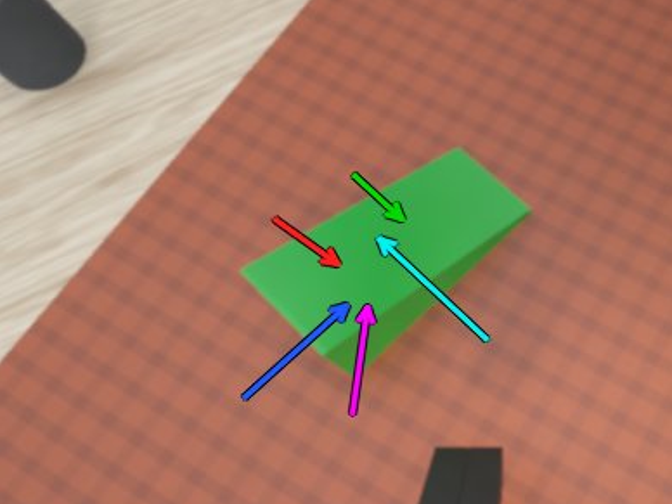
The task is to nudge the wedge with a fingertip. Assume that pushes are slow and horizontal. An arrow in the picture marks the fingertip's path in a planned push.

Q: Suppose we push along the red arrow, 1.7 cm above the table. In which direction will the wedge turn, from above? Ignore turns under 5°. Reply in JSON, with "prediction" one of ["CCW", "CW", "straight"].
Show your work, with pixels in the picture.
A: The push goes from (275, 219) to (337, 263).
In the picture, it goes mostly right.
The center of mass is at (378, 268). Projected to the push's height, it's at (372, 259).
The push's line passes below the center of mass.
Pushing right, below the center of mass, turns it counterclockwise.
Answer: {"prediction": "CCW"}
